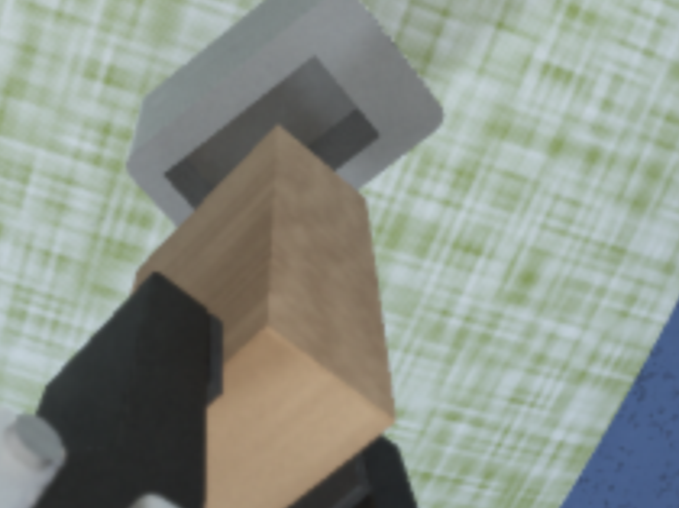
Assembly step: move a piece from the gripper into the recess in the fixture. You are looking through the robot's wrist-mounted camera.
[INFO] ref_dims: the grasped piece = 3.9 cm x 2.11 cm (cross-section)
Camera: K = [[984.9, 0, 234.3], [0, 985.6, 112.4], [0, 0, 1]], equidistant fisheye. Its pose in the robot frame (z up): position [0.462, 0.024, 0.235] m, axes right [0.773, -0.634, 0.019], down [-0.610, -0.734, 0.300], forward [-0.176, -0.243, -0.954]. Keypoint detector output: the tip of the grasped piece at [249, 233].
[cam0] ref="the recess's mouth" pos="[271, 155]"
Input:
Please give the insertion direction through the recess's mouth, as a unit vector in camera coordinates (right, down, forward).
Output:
[-0.02, -0.30, 0.95]
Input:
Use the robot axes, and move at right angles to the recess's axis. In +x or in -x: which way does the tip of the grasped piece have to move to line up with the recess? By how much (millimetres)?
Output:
+x, 7.0 mm
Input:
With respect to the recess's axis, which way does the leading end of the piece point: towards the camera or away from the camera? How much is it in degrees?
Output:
towards, 3°
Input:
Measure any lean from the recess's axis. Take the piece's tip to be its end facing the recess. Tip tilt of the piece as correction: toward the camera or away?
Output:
As correction, the tip should be tilted 3° away from the camera.
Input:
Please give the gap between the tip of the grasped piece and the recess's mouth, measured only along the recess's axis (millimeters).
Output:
30.3 mm
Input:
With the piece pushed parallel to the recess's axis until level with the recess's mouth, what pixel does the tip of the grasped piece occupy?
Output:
[244, 173]
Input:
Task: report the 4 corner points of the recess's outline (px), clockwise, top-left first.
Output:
[162, 174], [314, 54], [381, 136], [231, 249]
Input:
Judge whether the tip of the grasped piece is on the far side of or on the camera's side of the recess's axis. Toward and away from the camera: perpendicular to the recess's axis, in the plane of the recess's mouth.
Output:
far side
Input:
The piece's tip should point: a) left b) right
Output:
a
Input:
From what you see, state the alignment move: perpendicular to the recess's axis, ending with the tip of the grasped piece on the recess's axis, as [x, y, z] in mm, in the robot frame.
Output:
[7.0, -0.5, 0.0]
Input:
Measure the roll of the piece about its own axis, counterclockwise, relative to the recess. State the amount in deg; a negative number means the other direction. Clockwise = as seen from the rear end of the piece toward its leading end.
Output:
+10
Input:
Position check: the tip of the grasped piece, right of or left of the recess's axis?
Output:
left
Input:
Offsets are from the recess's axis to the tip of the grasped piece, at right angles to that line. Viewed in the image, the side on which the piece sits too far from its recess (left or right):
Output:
Left
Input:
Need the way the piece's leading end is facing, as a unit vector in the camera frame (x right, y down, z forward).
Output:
[0.06, -0.35, 0.93]
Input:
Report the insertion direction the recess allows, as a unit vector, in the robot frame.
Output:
[0.00, 0.00, -1.00]
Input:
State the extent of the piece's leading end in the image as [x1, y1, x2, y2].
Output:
[141, 126, 362, 329]
